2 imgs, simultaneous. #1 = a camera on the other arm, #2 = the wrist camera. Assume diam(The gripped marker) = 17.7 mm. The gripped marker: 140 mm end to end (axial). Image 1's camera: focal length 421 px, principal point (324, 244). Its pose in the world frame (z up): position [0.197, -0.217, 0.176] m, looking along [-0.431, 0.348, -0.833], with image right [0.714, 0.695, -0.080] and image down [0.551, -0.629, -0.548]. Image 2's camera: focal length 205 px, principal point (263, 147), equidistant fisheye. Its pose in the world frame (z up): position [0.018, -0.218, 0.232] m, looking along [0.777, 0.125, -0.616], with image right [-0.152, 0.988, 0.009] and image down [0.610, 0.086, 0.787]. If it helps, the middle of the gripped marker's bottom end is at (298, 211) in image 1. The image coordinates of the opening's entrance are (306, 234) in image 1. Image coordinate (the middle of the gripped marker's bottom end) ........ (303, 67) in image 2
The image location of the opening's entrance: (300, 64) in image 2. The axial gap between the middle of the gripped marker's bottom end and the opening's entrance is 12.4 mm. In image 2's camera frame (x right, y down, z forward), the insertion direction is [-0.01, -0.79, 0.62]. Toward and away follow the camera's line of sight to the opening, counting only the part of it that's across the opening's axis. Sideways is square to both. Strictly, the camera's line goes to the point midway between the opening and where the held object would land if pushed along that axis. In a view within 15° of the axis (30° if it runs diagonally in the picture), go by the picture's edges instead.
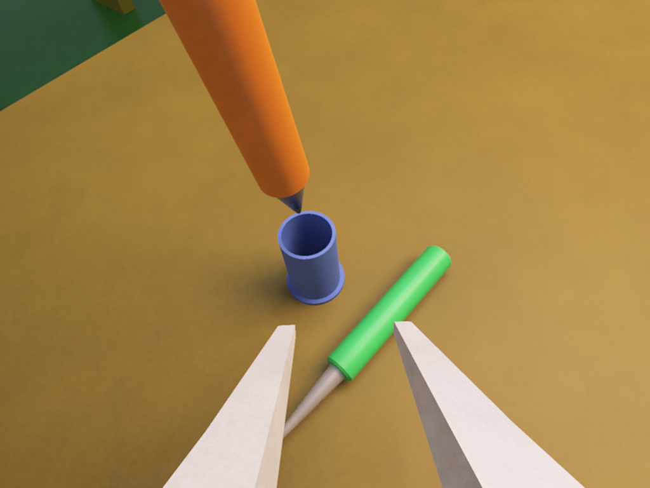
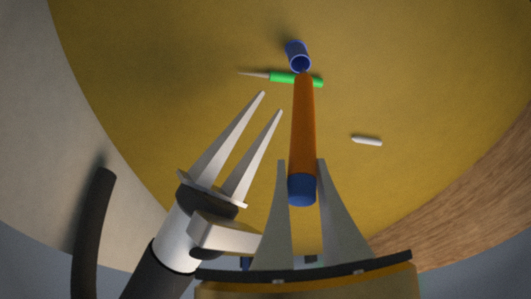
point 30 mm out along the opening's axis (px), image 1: (296, 184)
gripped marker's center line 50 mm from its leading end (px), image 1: (260, 121)
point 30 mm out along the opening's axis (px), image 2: (305, 79)
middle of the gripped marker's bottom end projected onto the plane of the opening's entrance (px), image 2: (301, 62)
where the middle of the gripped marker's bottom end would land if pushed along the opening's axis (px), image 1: (302, 230)
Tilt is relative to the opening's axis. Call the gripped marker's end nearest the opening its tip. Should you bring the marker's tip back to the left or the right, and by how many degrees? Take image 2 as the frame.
The left, 8°
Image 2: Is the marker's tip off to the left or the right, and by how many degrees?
The right, 8°
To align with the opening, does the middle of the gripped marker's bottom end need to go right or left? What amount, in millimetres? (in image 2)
left, 1 mm
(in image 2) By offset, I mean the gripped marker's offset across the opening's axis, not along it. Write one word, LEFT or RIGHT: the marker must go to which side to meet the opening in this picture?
LEFT
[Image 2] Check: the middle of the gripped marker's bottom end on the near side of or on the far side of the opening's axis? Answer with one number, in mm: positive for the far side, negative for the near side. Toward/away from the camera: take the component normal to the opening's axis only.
-2
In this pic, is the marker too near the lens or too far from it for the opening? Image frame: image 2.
Too near
